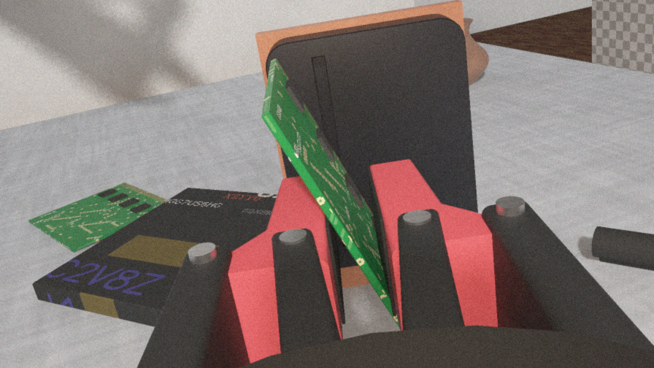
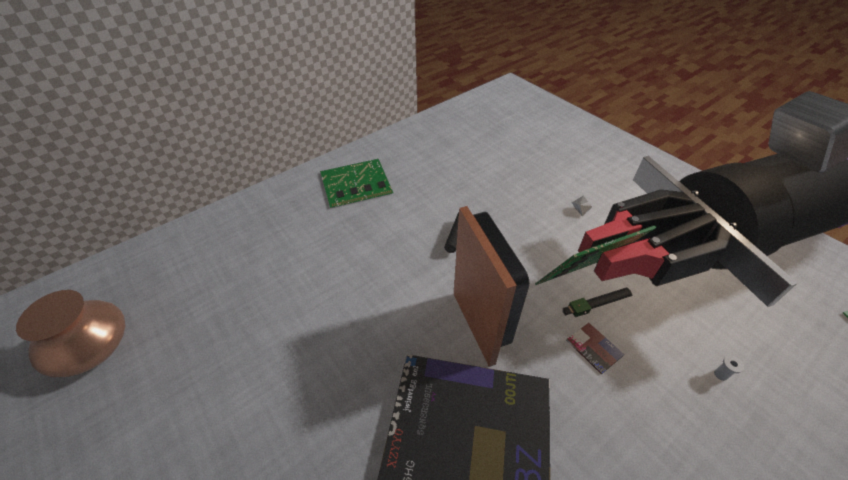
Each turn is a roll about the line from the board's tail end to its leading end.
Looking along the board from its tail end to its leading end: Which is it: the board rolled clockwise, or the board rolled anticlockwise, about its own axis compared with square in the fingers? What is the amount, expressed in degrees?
Anticlockwise, 22°
